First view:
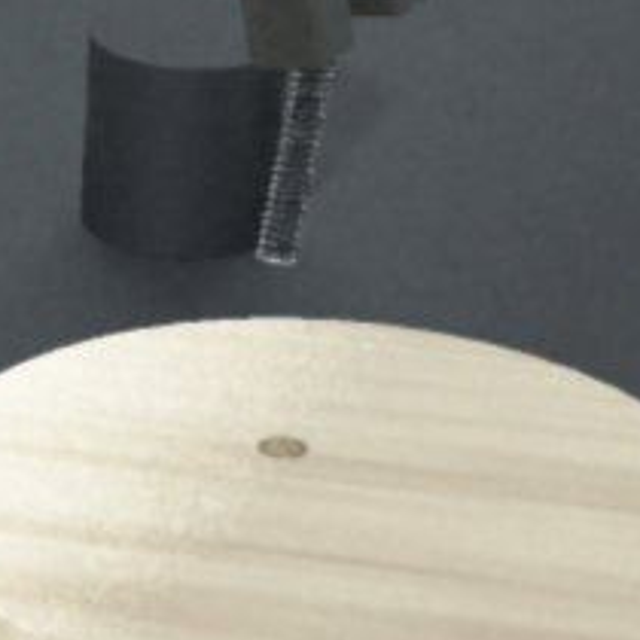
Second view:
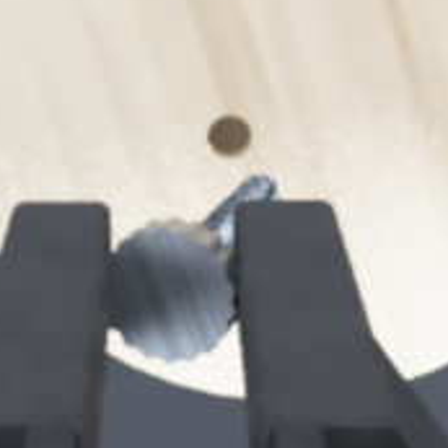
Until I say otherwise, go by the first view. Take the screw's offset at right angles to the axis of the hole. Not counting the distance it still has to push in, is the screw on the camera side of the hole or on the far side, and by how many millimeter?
On the camera side, 1.2 mm.
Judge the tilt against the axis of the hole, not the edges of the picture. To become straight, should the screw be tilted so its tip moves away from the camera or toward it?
It should be tilted so its tip moves away from the camera.
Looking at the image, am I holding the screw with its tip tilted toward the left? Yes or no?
Yes
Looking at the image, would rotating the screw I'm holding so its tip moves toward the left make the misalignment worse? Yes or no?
Yes
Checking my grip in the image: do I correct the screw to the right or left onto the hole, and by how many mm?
Right, 2.4 mm
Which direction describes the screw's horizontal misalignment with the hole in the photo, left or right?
Left
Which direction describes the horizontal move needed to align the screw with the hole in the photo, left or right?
Right
